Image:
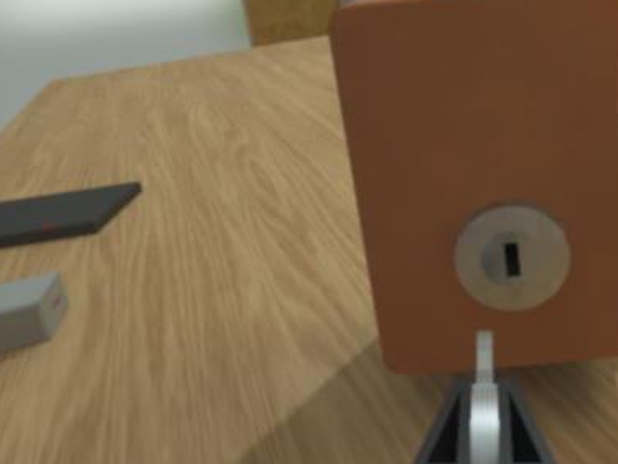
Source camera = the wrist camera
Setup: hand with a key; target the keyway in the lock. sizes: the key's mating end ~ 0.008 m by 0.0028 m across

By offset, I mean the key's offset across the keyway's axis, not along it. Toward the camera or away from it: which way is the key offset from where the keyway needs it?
Away

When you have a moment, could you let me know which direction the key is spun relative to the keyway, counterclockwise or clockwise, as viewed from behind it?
Clockwise

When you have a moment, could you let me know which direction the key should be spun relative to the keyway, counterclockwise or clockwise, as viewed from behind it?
Counterclockwise

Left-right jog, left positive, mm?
-6.5 mm
